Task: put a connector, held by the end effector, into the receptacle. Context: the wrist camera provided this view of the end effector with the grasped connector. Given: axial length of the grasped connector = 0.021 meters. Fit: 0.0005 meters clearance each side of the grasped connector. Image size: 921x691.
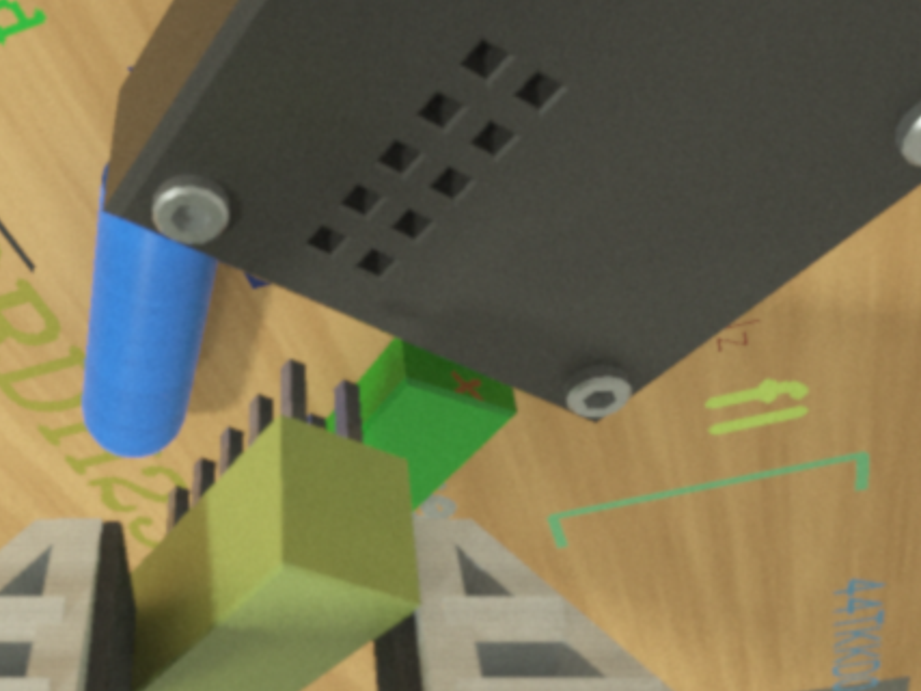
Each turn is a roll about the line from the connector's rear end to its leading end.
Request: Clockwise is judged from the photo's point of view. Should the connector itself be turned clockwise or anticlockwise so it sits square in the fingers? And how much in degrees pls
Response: Anticlockwise, 30 degrees

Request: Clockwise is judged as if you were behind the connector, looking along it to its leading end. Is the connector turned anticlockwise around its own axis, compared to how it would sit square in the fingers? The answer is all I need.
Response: No

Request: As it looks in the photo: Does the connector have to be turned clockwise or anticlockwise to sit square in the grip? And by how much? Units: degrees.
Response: Anticlockwise, 30 degrees

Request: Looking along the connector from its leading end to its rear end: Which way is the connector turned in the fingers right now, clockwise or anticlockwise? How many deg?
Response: Anticlockwise, 30 degrees
